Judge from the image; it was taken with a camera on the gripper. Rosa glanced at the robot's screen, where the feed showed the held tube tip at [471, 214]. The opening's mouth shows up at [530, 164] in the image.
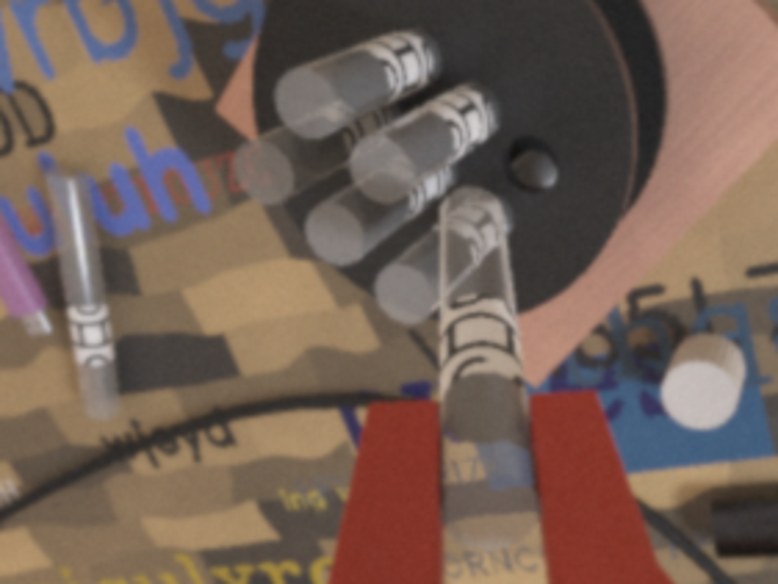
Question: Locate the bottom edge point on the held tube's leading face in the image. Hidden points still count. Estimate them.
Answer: [473, 240]

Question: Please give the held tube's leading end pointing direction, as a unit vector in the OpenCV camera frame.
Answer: [-0.12, -0.59, 0.80]

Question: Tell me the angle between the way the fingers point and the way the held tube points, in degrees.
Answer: 0°

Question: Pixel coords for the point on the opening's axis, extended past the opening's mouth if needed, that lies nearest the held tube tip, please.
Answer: [472, 216]

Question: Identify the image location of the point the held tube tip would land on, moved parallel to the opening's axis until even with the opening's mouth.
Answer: [529, 163]

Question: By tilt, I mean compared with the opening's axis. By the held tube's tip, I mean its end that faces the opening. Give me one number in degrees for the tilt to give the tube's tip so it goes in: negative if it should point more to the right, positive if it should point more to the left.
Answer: -21°

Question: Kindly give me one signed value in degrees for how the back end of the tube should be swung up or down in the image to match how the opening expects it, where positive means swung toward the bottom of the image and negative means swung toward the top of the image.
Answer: -6°

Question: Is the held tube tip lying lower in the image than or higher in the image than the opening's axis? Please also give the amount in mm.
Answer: 0 mm

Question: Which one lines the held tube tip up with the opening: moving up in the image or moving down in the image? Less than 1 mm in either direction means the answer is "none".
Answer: none
